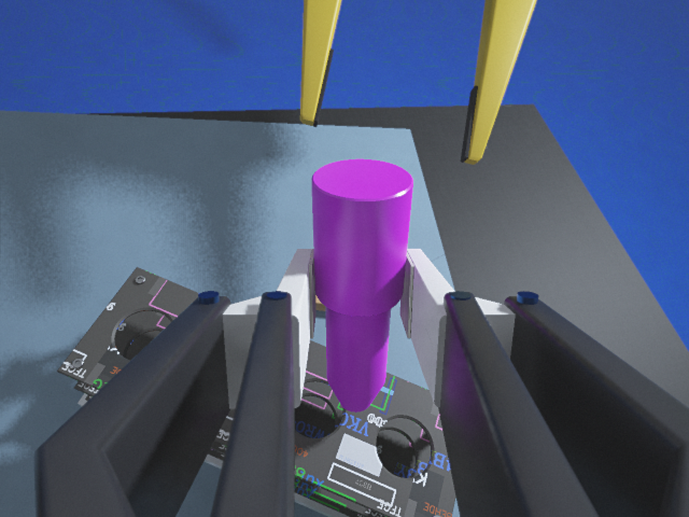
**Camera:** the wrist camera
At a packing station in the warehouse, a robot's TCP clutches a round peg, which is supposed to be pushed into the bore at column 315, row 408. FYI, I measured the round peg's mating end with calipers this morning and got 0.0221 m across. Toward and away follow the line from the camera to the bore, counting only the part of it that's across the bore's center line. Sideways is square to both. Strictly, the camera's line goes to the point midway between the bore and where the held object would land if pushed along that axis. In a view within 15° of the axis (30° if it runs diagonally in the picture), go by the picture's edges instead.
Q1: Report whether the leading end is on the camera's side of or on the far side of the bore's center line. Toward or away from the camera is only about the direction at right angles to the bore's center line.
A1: far side
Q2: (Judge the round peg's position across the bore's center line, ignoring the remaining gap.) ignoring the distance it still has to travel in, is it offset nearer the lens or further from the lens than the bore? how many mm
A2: further from the lens, 7.7 mm
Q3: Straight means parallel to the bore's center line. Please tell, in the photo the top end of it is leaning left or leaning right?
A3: left
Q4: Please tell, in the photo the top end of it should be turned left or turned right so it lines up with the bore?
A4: right
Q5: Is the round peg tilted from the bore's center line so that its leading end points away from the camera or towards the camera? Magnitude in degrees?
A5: towards, 18°
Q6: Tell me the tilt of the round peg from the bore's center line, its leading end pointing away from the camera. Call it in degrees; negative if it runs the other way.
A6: -18
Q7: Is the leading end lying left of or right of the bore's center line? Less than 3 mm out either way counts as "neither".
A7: right
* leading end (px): [355, 398]
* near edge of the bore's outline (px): [301, 433]
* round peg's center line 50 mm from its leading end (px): [358, 297]
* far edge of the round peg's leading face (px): [362, 388]
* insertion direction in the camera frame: [-0.17, 0.53, 0.83]
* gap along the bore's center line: 11.6 mm
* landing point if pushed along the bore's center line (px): [350, 407]
